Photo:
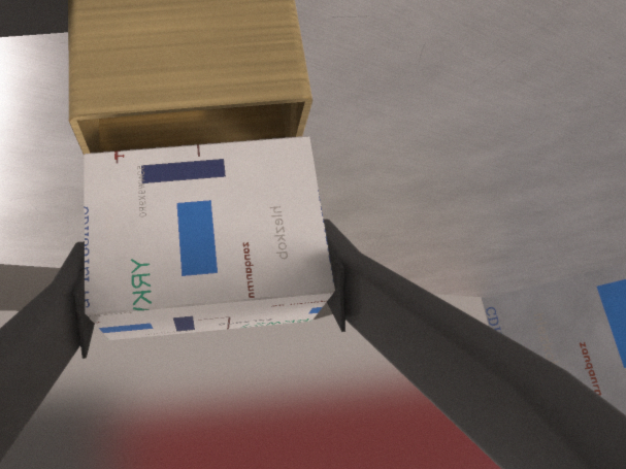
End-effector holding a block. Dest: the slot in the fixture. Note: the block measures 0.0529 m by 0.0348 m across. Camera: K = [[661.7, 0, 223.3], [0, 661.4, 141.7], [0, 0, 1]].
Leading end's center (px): (199, 172)
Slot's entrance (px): (193, 142)
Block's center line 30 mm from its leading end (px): (208, 288)
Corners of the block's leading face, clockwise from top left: (83, 153), (309, 135), (293, 188), (105, 203)
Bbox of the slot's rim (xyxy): [76, 101, 305, 177]
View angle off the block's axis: 68°
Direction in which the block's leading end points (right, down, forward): [-0.09, -0.90, 0.42]
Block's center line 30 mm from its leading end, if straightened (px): (209, 288)
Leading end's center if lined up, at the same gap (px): (196, 172)
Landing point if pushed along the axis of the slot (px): (196, 142)

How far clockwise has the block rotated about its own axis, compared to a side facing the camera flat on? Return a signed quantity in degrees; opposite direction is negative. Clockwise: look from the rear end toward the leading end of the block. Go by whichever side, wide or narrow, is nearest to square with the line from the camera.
1

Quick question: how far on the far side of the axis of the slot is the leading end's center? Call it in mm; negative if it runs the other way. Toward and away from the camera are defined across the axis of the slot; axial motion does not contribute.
0.1

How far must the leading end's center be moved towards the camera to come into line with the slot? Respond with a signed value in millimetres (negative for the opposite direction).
0.1
